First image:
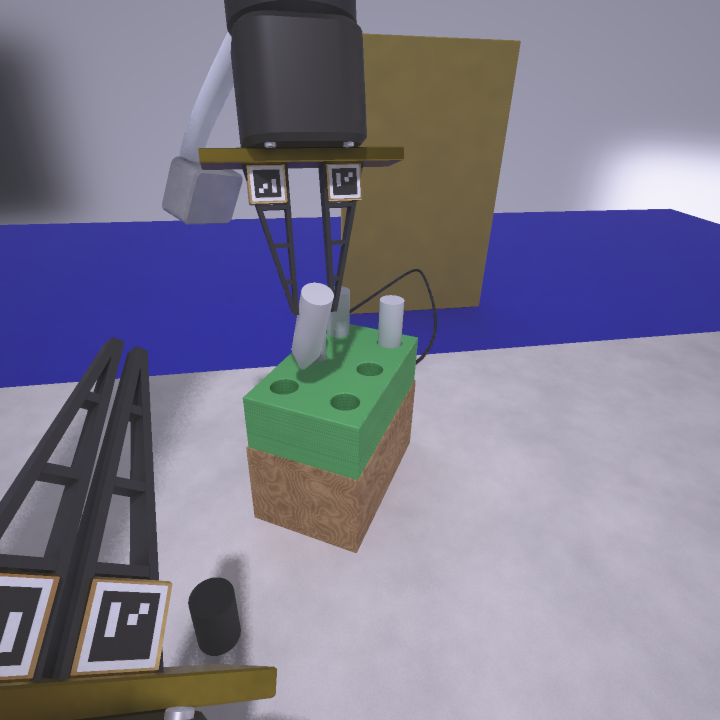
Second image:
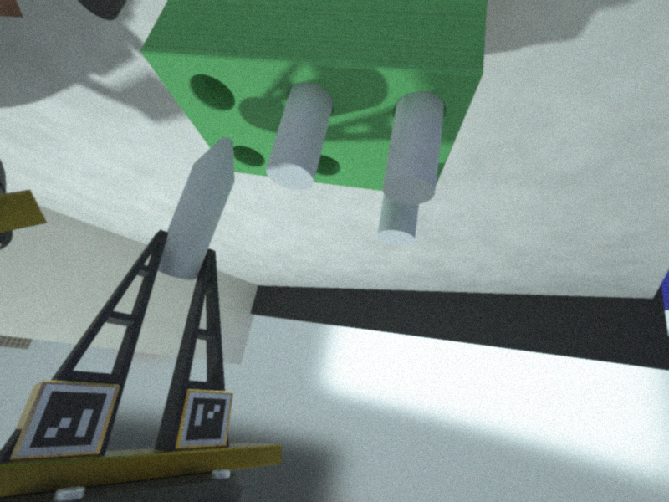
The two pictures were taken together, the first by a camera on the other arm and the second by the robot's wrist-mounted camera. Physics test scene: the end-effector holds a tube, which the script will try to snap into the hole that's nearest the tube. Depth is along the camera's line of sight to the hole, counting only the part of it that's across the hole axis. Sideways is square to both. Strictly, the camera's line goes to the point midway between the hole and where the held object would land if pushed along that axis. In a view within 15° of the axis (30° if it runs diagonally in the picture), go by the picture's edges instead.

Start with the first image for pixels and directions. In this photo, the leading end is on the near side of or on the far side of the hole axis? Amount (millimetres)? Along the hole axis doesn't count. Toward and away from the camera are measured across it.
0 mm
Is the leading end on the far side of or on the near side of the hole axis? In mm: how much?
0 mm
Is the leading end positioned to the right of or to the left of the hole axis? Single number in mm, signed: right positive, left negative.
+11
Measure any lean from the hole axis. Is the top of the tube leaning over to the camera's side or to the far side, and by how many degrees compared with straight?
To the camera's side, 20 degrees.
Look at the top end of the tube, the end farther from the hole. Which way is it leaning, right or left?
Right
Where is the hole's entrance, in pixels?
[284, 385]
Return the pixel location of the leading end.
[302, 366]
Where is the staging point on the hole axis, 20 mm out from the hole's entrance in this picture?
[282, 356]
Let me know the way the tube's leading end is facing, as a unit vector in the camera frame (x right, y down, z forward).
[-0.21, 0.64, 0.74]
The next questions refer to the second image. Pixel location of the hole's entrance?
[212, 94]
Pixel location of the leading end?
[228, 138]
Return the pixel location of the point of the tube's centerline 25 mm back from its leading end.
[205, 197]
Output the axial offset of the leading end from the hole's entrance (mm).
12 mm
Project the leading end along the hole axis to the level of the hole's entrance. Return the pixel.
[237, 114]
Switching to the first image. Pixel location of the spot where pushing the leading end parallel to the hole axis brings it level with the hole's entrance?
[303, 384]
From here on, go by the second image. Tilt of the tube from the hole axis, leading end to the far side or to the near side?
Near side
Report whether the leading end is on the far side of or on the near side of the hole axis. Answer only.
Far side
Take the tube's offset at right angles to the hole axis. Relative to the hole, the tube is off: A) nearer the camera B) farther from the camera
B
